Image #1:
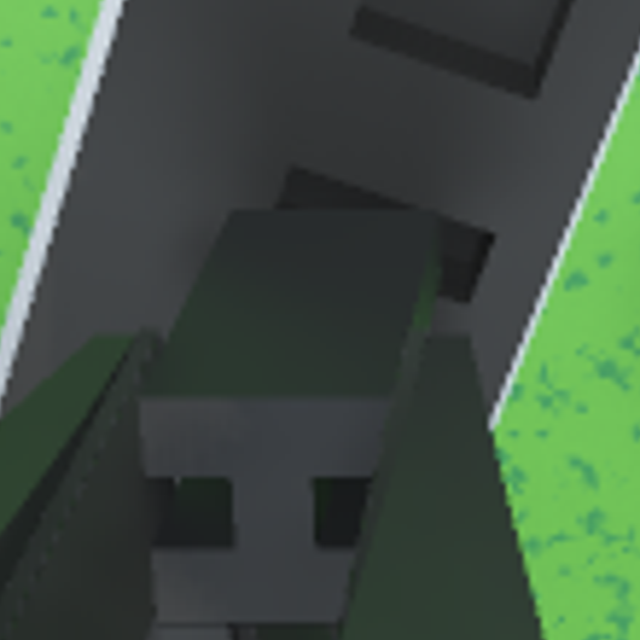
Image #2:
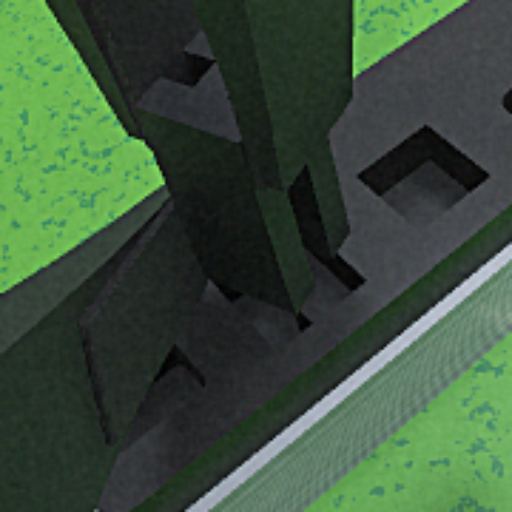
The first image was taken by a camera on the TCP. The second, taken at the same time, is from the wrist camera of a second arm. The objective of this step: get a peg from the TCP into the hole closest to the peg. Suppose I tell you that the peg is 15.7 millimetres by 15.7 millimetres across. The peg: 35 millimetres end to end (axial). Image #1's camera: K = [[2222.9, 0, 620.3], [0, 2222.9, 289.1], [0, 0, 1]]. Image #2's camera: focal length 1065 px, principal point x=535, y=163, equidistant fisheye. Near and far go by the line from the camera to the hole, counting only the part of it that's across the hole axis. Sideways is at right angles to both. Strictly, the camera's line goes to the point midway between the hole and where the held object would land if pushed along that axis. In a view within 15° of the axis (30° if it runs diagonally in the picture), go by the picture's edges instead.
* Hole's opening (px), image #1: x=359, y=293
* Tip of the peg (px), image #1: x=339, y=305
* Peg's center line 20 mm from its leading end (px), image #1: x=305, y=413
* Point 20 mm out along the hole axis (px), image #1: x=342, y=403
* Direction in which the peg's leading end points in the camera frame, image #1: [0.00, -0.36, 0.93]
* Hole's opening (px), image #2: x=286, y=280
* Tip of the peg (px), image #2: x=277, y=254
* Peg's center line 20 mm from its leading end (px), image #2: x=247, y=162
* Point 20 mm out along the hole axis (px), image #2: x=261, y=198
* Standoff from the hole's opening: 4.6 mm
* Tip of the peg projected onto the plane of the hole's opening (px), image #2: x=283, y=272
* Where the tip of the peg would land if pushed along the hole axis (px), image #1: x=344, y=282

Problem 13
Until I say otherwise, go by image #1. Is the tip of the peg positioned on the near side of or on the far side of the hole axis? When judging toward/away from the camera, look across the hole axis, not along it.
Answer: Near side

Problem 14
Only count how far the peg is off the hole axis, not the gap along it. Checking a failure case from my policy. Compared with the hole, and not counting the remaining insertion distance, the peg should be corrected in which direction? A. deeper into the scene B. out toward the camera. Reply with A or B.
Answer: A

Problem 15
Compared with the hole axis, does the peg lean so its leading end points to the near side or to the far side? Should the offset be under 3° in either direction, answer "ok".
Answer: ok

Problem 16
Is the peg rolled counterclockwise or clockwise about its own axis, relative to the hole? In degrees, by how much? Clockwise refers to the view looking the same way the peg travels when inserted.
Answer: 21° counterclockwise

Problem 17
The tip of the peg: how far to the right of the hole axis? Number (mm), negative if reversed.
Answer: -1.4

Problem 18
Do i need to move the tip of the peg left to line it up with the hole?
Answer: No

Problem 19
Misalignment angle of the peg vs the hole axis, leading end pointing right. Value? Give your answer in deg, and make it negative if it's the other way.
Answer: 3

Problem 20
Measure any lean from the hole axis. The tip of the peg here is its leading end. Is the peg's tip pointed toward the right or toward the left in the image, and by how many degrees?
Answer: Toward the right, 3°

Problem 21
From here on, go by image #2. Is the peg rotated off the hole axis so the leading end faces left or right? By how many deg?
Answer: 1° right
